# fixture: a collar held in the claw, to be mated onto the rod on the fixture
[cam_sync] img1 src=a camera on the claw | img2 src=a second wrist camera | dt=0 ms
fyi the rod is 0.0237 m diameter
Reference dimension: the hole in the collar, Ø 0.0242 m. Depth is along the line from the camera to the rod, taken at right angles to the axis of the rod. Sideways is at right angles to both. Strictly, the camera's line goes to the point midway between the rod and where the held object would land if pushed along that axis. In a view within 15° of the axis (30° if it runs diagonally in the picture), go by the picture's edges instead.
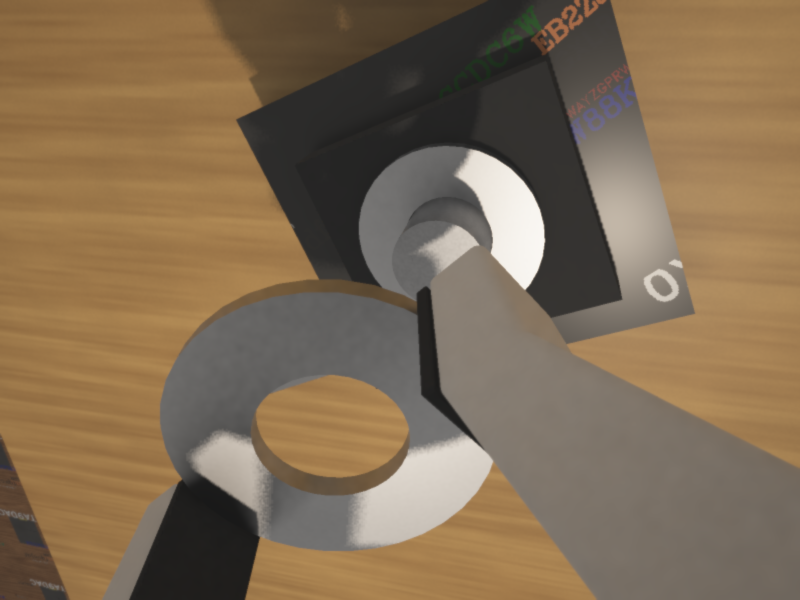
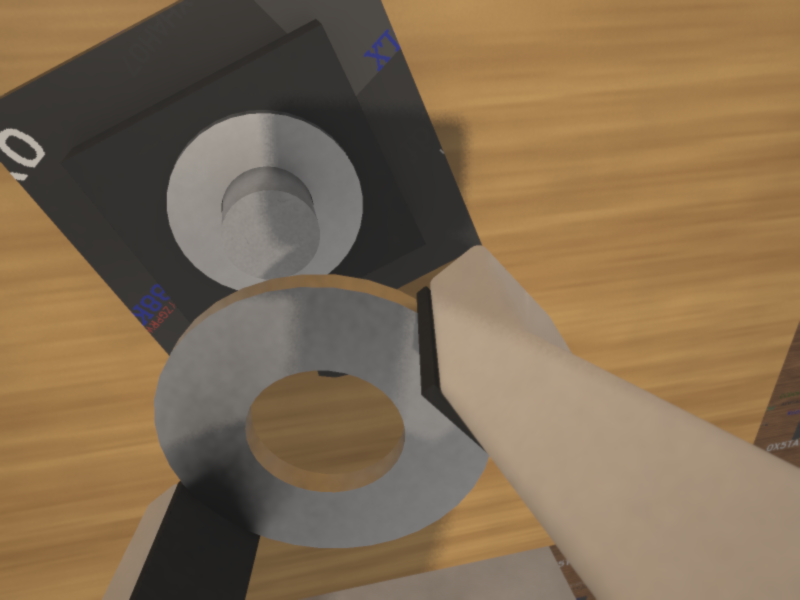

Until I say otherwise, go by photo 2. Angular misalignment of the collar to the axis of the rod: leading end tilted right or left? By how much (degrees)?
Right, 13°
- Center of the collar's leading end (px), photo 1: (333, 421)
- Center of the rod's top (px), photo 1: (437, 265)
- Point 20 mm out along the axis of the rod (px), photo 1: (422, 303)
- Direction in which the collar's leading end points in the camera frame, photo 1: [0.00, -0.49, 0.87]
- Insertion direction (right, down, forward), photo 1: [0.22, -0.47, 0.86]
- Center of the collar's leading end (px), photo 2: (328, 417)
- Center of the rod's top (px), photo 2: (271, 236)
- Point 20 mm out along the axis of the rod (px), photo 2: (275, 274)
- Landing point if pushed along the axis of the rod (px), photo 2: (295, 243)
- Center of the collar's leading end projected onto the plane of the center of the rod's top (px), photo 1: (416, 254)
